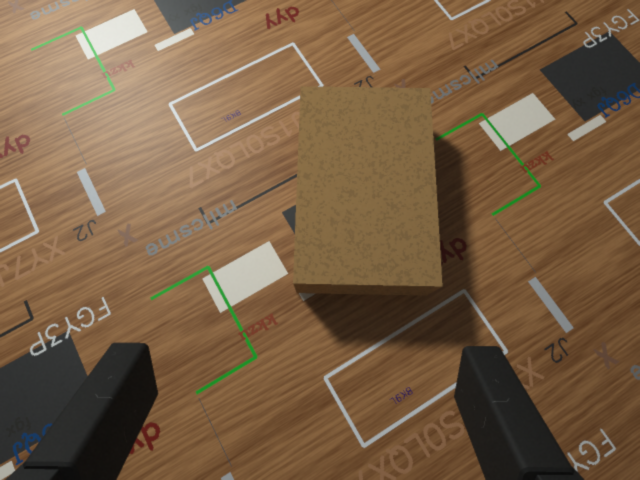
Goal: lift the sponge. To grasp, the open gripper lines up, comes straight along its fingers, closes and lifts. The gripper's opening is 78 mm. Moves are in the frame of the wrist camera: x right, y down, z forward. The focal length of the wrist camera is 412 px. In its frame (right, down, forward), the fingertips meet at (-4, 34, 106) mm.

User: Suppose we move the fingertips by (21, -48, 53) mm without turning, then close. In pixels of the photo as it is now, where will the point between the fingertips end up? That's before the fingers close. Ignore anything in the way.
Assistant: (366, 202)

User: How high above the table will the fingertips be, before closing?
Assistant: 37 mm

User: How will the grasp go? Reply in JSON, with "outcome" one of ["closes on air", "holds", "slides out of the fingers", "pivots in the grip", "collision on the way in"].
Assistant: {"outcome": "closes on air"}
